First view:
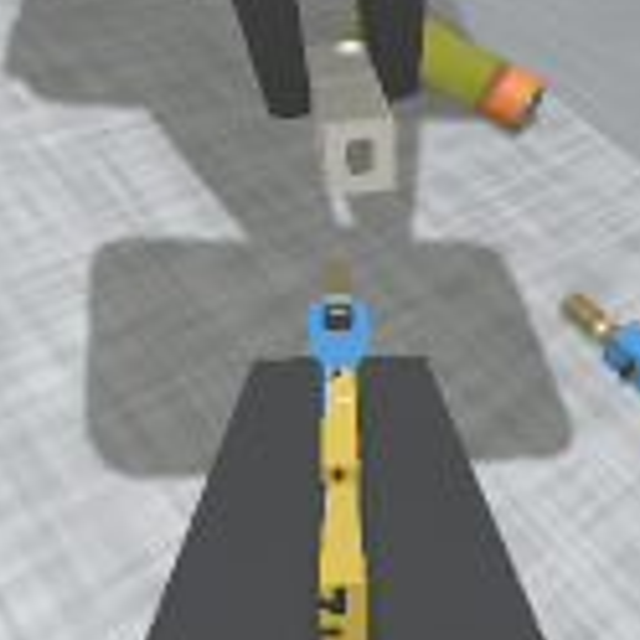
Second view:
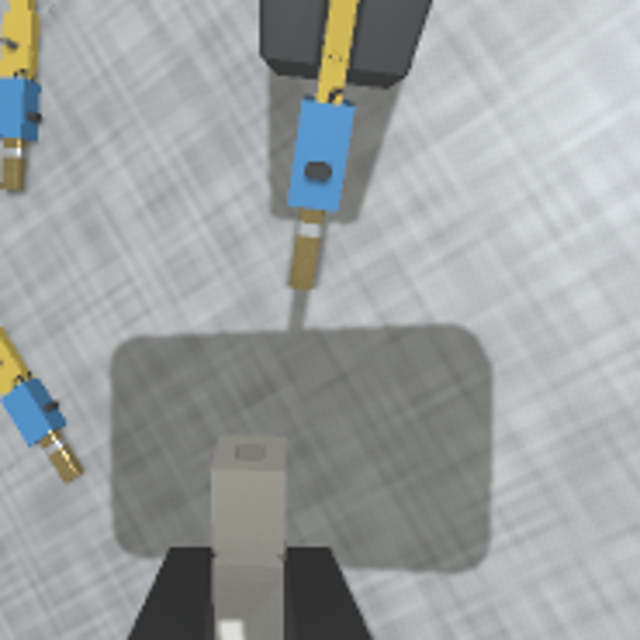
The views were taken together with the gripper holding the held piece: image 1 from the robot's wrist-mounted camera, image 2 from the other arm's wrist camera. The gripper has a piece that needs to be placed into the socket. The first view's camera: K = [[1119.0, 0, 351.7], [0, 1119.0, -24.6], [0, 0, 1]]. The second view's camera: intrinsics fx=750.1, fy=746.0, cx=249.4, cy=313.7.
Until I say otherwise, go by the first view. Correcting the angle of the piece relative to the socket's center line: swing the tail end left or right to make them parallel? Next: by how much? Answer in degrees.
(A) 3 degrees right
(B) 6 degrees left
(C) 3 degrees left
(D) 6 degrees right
D

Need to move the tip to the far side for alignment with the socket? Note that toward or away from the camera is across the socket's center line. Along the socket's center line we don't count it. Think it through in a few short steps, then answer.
The first view: tip at x=338, y=281, socket at x=360, y=157
The second view: tip at x=301, y=284, socket at x=250, y=452
Let g be the gap along the axis, d the offset away from the first view's camera, and s the offset to the right in the first view
s ≈ -7.4 mm
In the first view it looks 13.8 mm out along the axis: 0.51 g + 0.86 d + 0.04 s = 13.8
In the second view it looks 23.3 mm out along the axis: 0.91 g + 0.42 d - 0.05 s = 23.3
Solving: g = 24.3 mm, d = 2.0 mm
So: No

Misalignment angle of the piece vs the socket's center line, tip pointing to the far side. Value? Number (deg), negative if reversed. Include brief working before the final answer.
Tip at x=338, y=281
50 mm back along its center line: x=342, y=582
If it were straight, that would be at x=419, y=631
The difference has a component of 61.6 px to the near side
At about 8.72 px/mm, that's 61.6 / 8.72 = 7.1 mm
Its tail end leans asin(7.1 / 50) = 8° that way, so its tip points to the far side
So: 8

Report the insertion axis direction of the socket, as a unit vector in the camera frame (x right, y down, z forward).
[-0.15, -0.34, 0.93]

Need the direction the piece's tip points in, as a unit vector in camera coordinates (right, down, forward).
[-0.02, -0.23, 0.97]

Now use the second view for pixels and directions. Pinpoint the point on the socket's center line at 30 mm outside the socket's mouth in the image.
x=250, y=248

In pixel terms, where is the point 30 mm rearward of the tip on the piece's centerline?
x=335, y=61

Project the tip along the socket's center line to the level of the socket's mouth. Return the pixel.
x=298, y=443

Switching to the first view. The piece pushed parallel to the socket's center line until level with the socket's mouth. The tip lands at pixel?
x=315, y=182
